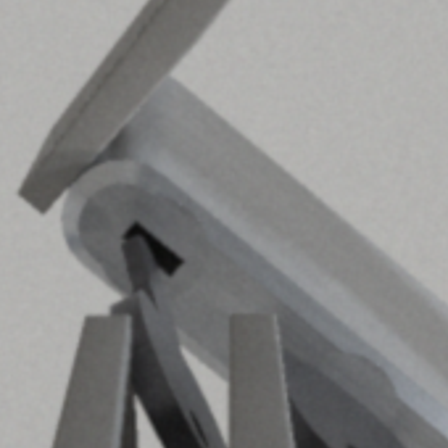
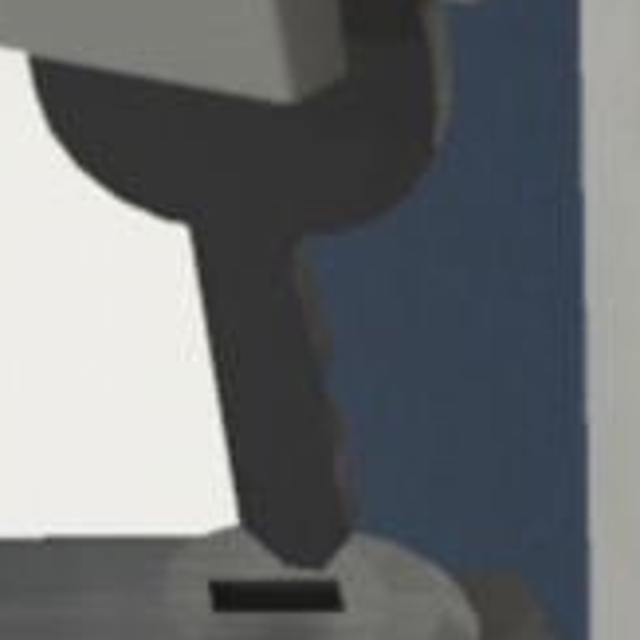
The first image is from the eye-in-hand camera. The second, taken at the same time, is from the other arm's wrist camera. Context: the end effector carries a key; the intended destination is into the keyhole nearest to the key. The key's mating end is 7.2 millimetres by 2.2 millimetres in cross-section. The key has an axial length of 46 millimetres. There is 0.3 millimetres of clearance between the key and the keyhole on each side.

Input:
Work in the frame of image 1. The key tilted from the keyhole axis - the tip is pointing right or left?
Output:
Left
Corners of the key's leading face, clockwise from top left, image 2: x=295, y=540, x=331, y=545, x=322, y=571, x=285, y=566
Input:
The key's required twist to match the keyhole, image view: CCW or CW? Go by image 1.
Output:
CCW
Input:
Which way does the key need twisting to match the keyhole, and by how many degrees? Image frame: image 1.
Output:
Counterclockwise, 23°
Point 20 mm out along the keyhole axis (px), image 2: x=302, y=321
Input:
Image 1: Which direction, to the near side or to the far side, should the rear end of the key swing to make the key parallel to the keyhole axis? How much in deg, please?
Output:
Near side, 4 degrees
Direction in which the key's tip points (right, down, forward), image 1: [-0.11, -0.28, 0.96]
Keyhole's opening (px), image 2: x=276, y=596
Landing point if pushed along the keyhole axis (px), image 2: x=305, y=591
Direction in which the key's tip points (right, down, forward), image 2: [0.23, 0.83, 0.51]
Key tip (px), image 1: x=138, y=249
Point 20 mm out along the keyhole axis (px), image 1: x=143, y=309
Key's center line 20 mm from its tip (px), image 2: x=267, y=288
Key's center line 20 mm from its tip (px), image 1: x=157, y=328
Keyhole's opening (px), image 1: x=153, y=249
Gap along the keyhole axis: 2.7 mm
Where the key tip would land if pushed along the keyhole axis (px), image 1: x=139, y=242
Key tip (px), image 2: x=308, y=556
